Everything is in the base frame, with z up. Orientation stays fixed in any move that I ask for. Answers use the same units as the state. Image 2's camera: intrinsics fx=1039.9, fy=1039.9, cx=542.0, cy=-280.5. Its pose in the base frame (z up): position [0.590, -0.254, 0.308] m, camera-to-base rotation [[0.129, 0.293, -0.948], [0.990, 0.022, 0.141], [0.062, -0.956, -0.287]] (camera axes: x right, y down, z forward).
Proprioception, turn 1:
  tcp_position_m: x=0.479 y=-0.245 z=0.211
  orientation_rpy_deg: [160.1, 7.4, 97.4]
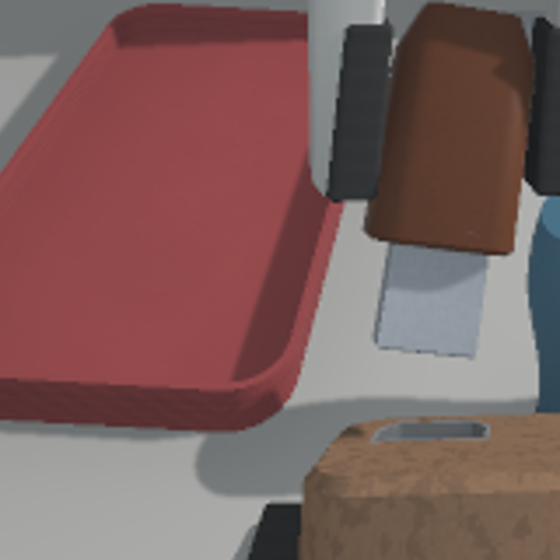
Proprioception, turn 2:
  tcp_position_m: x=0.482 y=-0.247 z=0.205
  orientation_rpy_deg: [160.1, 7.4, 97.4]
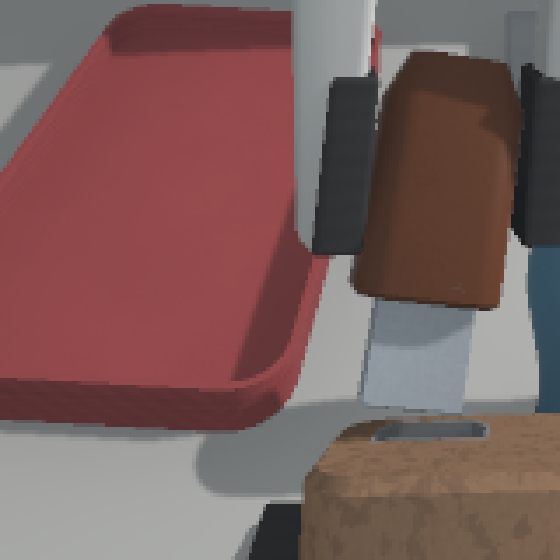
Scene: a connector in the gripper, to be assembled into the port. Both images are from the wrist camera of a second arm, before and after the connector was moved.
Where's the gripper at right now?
x=0.482 y=-0.247 z=0.205
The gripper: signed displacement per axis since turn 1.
x=0.003 y=-0.002 z=-0.006
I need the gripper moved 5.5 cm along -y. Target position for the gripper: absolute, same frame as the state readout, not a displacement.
x=0.482 y=-0.302 z=0.205
